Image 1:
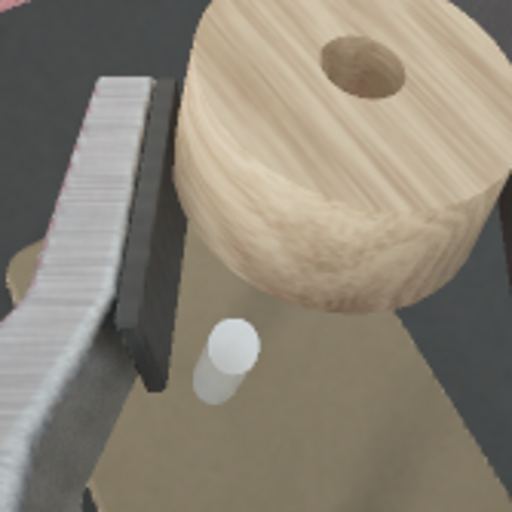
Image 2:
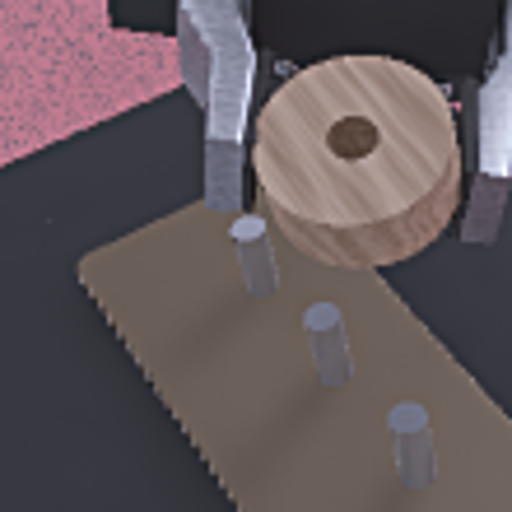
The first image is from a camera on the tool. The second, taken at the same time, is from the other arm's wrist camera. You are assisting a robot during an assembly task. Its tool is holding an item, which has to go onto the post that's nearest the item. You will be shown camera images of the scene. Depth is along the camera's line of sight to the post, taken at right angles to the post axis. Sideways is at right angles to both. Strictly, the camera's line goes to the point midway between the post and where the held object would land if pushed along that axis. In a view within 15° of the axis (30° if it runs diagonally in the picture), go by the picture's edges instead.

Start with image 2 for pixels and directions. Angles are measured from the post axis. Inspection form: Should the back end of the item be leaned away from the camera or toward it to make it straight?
The back end should be leaned 15.7° away from the camera.
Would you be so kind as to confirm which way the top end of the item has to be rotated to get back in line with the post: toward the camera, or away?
Away
